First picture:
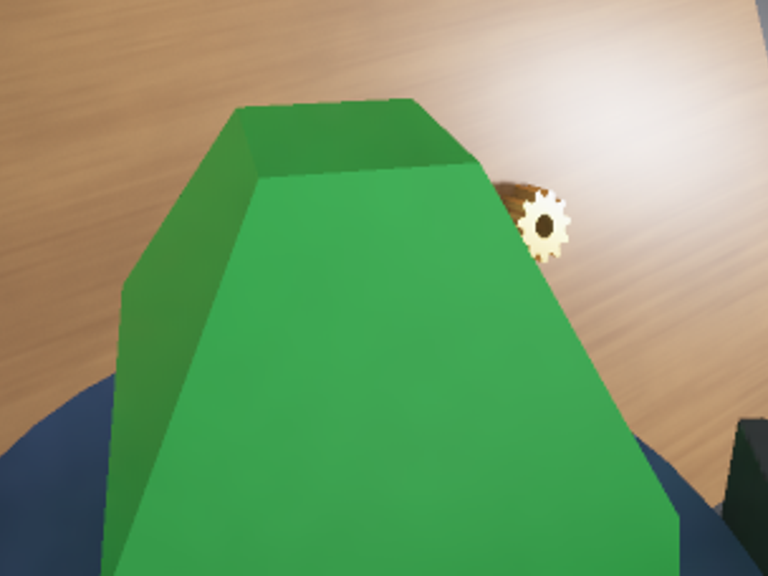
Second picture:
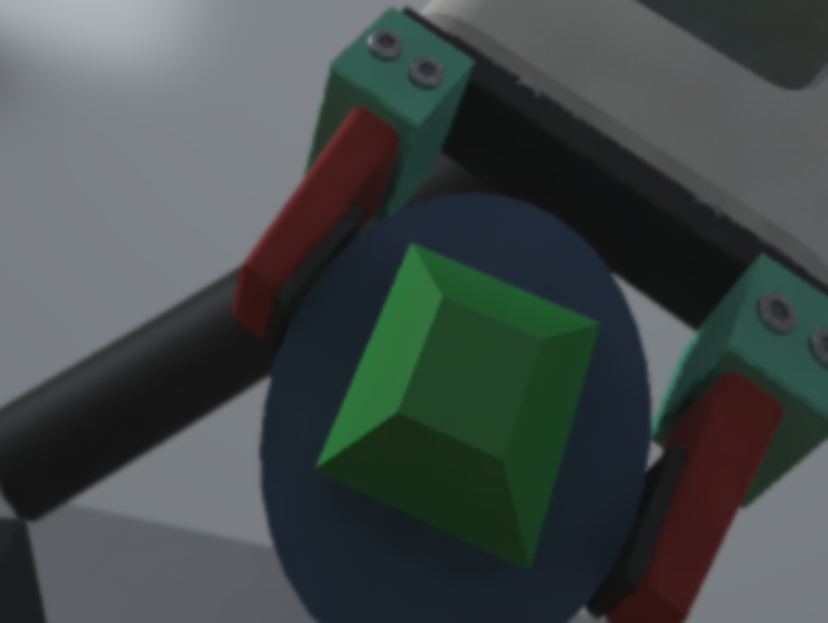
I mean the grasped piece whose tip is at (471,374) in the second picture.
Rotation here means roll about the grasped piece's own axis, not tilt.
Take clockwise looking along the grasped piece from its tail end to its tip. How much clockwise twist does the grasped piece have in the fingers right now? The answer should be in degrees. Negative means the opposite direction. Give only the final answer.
+13
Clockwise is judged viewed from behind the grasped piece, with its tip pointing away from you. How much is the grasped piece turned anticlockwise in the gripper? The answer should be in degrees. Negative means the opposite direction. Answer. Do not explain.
-13
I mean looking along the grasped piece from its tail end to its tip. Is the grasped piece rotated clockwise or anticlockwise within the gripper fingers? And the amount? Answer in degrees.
13 degrees clockwise
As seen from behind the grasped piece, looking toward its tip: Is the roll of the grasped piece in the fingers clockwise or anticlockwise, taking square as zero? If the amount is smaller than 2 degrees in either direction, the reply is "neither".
clockwise
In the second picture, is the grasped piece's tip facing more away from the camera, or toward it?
toward
